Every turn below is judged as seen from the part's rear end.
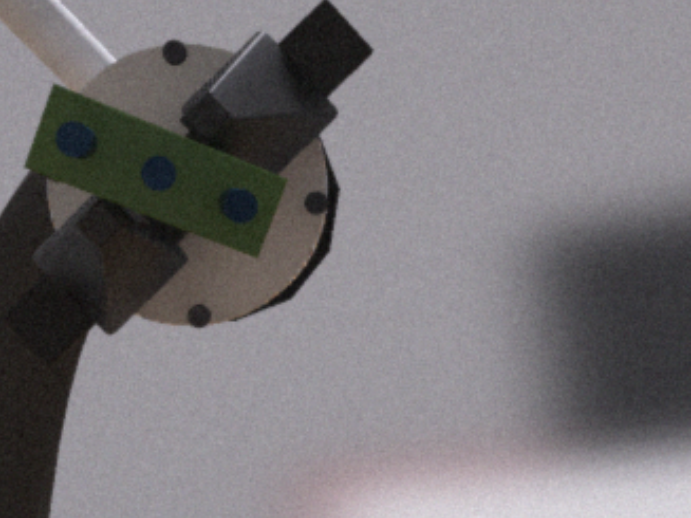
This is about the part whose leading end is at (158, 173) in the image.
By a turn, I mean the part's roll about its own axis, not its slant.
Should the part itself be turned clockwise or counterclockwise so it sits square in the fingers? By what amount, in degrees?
Counterclockwise, 25°
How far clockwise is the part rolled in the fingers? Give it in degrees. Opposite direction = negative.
25
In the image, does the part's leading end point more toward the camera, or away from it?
Toward
